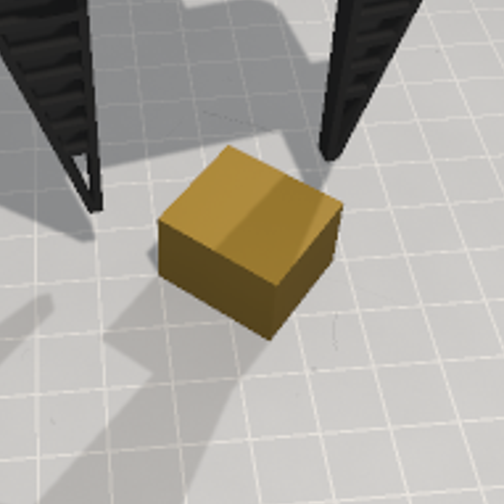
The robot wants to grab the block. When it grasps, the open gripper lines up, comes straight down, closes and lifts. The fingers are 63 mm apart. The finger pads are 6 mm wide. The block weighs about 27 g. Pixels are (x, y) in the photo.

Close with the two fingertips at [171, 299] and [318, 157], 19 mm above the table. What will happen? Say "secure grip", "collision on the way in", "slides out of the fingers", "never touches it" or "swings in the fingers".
secure grip
